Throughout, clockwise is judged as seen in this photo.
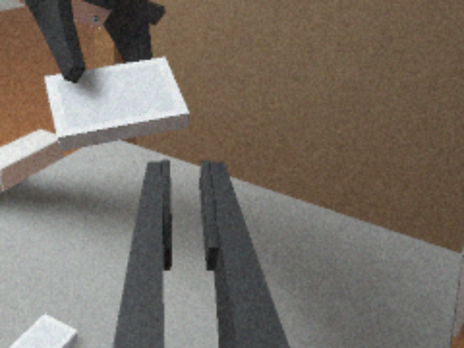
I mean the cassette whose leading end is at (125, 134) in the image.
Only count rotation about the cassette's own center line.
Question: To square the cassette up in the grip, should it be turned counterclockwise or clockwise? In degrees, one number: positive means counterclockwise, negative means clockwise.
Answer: -30.7

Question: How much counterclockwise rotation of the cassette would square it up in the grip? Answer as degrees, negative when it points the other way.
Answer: -30.7
